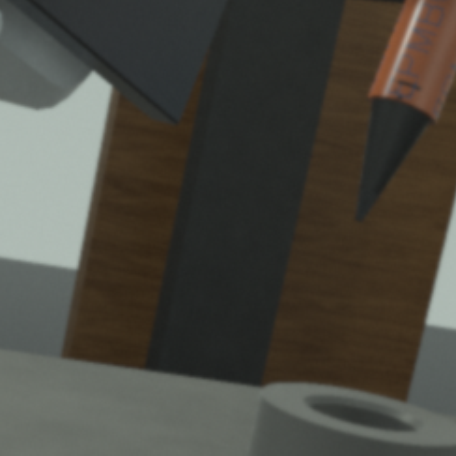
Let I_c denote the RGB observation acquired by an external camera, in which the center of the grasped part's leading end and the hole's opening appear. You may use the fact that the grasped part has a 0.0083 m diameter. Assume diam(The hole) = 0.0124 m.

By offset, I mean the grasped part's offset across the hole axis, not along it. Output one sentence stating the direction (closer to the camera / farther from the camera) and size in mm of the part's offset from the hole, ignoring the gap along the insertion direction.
The part is 7.6 mm farther from the camera.

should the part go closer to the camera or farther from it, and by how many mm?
closer to the camera, 7.6 mm

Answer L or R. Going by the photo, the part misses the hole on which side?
L

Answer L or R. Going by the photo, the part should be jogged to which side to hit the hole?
R

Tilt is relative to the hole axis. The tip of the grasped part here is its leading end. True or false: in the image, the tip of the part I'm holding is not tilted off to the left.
False

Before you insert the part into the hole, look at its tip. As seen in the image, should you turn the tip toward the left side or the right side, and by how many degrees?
The right side, 8 degrees

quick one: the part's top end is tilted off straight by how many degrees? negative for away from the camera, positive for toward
-17°
